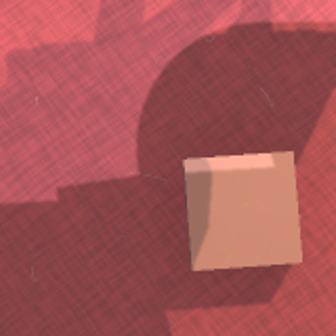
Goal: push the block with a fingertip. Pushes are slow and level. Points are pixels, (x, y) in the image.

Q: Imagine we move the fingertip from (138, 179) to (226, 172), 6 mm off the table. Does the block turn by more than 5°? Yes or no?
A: Yes
